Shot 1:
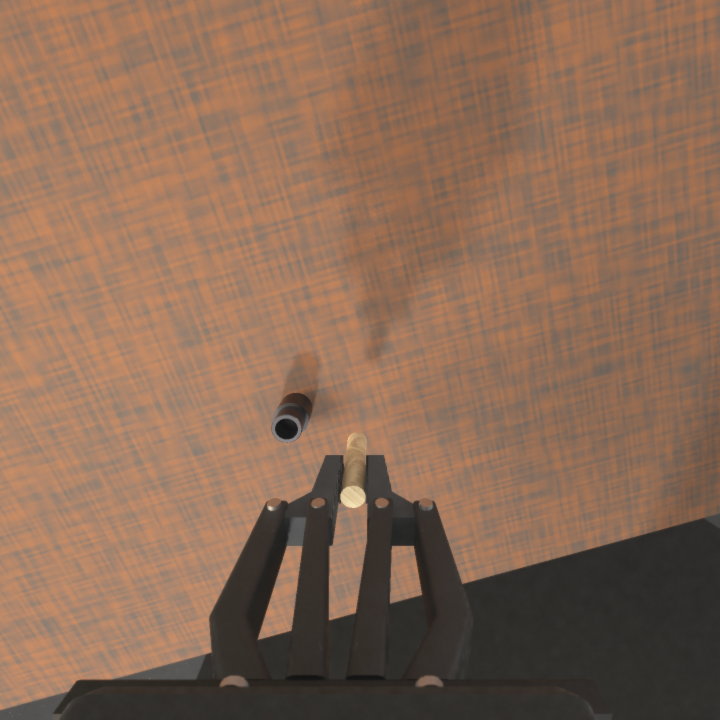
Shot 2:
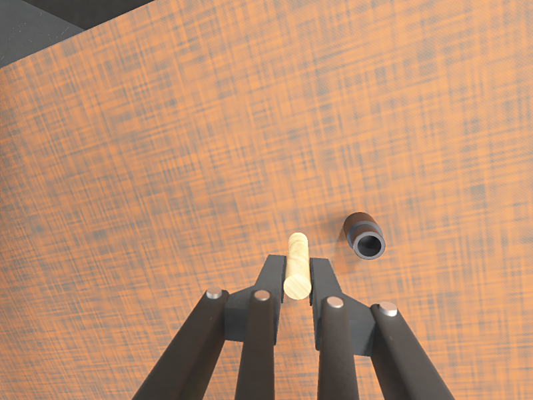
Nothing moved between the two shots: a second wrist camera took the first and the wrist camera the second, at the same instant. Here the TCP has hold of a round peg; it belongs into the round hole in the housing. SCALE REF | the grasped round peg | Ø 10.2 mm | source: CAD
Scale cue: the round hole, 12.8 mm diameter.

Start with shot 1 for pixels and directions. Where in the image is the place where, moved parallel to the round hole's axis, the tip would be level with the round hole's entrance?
(356, 433)
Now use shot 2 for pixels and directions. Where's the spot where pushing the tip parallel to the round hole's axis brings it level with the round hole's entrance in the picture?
(299, 234)
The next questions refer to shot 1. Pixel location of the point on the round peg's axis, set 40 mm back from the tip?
(353, 486)
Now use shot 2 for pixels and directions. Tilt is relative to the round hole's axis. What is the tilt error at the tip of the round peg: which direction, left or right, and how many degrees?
Left, 3°
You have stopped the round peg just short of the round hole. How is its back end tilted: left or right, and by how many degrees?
Right, 3°
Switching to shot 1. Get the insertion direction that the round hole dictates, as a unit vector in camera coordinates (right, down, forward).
[-0.05, -0.22, 0.97]
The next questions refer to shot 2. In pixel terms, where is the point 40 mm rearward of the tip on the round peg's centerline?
(297, 278)
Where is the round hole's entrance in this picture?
(369, 246)
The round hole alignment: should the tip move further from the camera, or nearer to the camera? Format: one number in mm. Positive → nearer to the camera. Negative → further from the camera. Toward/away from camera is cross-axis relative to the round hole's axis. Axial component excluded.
-13.2
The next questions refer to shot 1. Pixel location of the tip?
(357, 440)
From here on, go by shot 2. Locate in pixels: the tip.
(298, 241)
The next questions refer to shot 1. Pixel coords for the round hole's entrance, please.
(286, 429)
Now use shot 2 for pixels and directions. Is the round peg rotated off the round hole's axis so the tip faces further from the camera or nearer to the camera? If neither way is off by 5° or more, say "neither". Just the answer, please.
neither
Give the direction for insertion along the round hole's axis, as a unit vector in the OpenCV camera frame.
[0.17, -0.23, 0.96]
